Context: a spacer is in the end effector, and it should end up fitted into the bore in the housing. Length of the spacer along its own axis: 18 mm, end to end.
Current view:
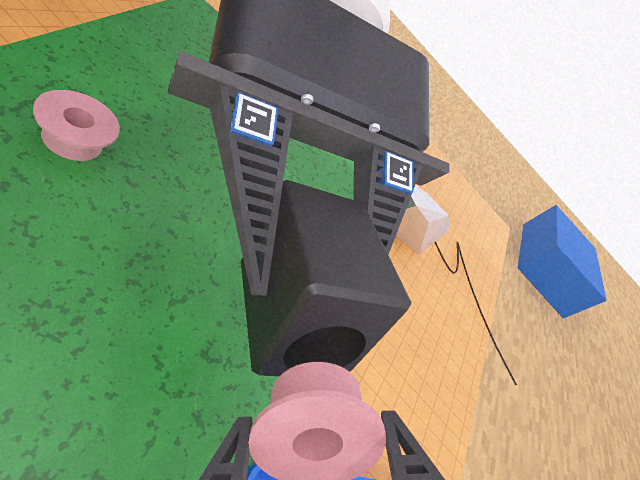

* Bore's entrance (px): [325, 352]
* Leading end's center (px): [316, 395]
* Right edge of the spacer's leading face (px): [360, 388]
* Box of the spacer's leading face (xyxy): [271, 361, 360, 425]
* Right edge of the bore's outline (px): [365, 341]
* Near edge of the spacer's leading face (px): [309, 362]
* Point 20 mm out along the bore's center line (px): [339, 406]
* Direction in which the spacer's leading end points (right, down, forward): [-0.04, -0.45, 0.89]
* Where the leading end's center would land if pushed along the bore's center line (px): [308, 360]
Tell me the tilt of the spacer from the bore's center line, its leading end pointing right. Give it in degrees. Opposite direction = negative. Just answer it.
8
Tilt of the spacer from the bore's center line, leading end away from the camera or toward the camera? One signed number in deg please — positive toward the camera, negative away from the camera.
-18
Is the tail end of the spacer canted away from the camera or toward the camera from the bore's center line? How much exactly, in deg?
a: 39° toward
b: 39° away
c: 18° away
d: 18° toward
d
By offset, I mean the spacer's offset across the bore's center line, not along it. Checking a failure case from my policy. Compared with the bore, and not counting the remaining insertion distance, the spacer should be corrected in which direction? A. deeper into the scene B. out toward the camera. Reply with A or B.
B
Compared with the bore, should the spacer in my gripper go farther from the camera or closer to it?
It should go closer to the camera.
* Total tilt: 19°
